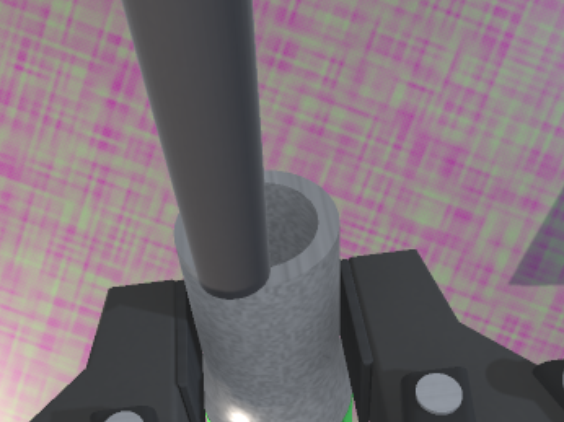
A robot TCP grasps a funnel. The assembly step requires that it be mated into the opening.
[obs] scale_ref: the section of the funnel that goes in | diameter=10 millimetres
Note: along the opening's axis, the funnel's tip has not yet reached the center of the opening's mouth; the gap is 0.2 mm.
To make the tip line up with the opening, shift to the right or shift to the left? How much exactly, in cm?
right, 0.32 cm

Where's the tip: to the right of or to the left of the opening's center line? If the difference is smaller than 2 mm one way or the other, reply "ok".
left

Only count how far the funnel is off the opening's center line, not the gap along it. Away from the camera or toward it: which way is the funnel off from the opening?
toward

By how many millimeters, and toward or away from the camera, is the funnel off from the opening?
7.2 mm toward the camera.
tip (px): (233, 271)
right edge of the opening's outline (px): (317, 214)
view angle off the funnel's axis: 42.8 degrees
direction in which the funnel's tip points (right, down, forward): [0.10, 0.67, 0.73]
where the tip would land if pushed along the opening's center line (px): (234, 272)
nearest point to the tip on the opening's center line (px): (255, 222)
